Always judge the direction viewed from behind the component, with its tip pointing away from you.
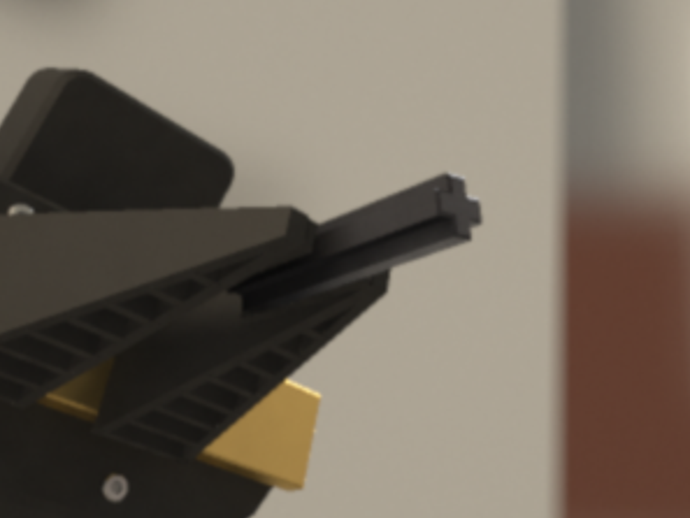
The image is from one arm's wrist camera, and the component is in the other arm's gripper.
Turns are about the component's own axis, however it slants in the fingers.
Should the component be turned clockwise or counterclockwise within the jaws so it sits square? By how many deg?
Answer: 18.9° counterclockwise
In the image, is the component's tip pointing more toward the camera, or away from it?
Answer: toward
